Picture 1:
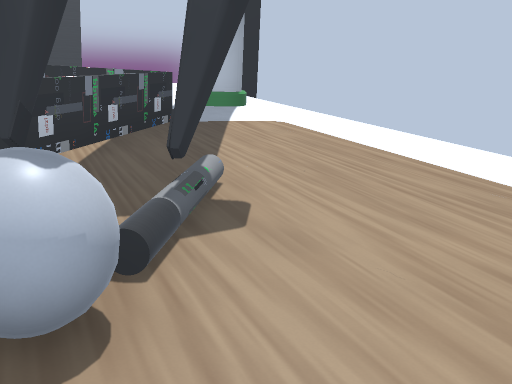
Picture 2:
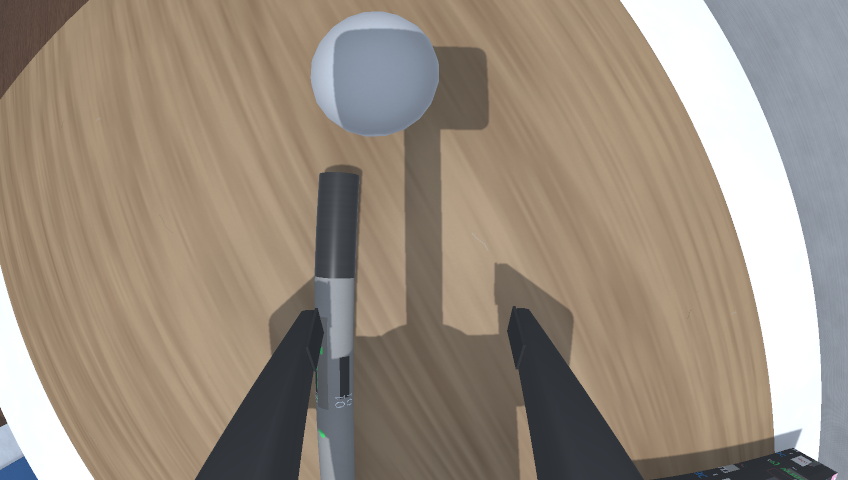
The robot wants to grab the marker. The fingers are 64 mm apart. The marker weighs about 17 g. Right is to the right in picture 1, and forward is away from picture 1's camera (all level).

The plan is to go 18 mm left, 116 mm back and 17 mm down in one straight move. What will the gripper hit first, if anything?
The ball
